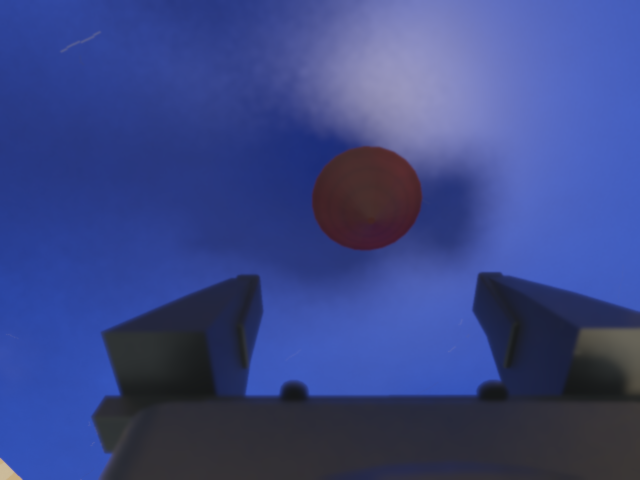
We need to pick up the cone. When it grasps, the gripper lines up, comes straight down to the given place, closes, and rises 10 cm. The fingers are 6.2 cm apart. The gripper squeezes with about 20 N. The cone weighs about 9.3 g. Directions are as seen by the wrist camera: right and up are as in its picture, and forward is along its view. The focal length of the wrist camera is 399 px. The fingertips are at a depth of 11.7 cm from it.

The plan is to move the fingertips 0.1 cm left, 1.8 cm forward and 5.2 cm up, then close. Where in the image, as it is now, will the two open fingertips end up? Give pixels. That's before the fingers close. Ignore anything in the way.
(266, 133) and (449, 129)

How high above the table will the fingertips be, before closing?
1.0 cm

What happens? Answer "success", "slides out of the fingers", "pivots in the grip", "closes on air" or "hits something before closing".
closes on air
